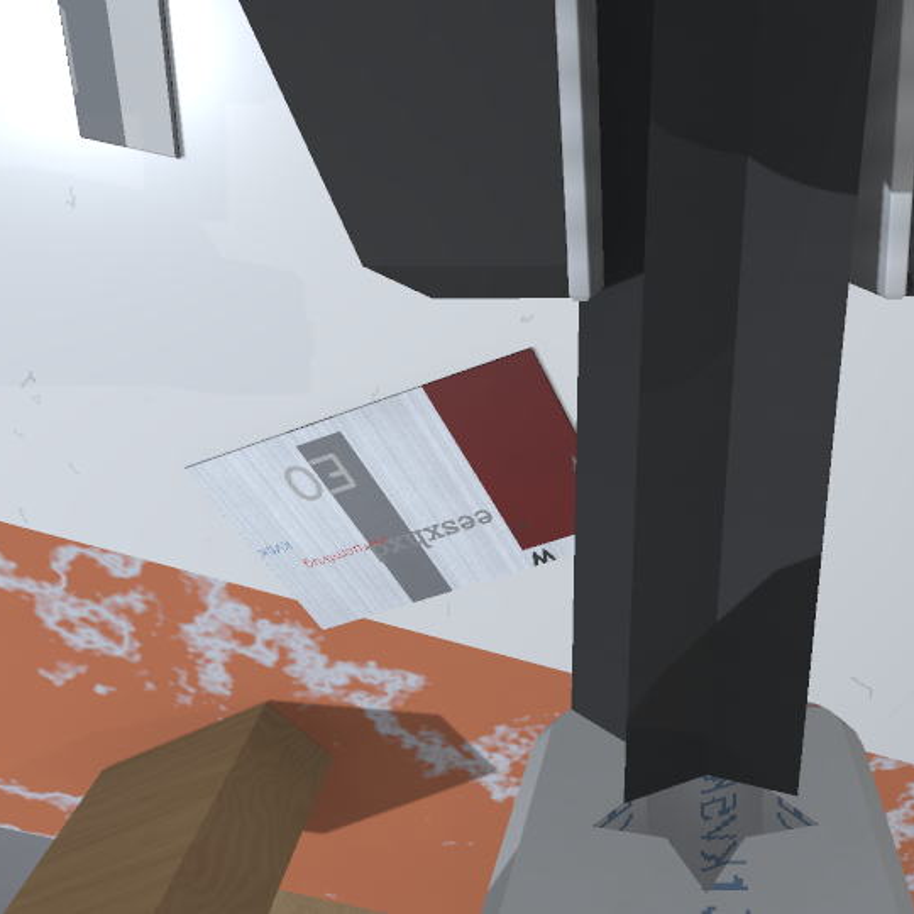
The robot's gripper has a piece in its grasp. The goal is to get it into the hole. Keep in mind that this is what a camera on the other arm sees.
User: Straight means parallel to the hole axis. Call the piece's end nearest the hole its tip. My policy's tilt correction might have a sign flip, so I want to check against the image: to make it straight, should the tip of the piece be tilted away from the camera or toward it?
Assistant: The tip should be tilted away from the camera.

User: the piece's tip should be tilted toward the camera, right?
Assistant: no

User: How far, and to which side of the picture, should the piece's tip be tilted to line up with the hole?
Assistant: 3.5° to the right

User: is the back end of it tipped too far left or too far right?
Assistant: right

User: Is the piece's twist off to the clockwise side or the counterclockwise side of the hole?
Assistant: clockwise

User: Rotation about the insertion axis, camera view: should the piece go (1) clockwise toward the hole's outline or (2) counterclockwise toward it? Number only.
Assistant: 2

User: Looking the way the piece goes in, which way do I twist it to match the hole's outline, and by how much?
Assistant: Counterclockwise, 28.7°

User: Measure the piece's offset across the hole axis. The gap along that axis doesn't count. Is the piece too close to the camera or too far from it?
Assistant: Too close

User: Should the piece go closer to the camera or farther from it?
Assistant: Farther

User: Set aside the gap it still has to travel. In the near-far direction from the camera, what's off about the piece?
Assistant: It's too near the camera.
